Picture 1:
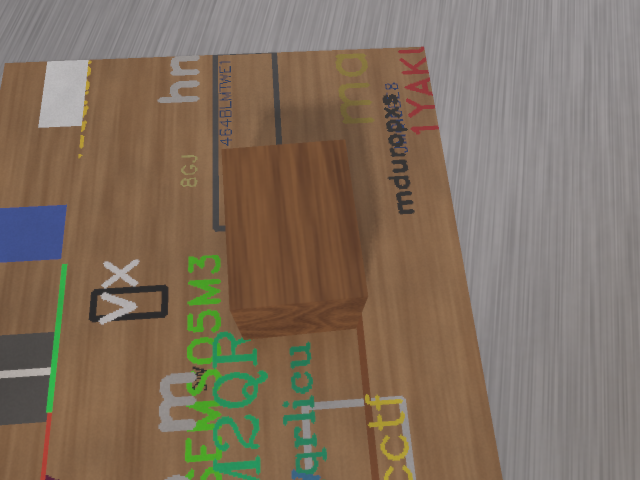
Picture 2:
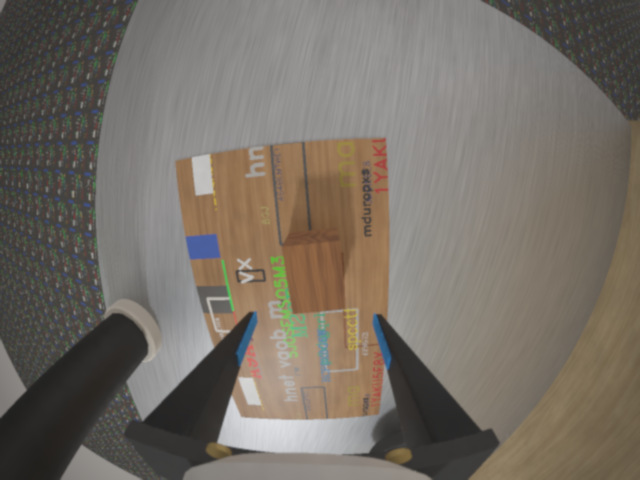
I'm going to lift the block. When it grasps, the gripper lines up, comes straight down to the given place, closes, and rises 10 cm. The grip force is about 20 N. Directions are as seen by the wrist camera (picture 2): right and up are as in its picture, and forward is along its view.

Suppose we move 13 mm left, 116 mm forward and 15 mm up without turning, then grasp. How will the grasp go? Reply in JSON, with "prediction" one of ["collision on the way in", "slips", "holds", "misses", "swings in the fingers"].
{"prediction": "collision on the way in"}

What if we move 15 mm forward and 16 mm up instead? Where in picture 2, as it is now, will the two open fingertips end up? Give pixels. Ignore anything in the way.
(262, 278) and (368, 280)

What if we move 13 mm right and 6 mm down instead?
(284, 329) and (398, 329)

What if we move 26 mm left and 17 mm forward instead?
(220, 305) and (318, 310)

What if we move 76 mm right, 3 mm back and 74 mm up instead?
(415, 160) and (503, 172)
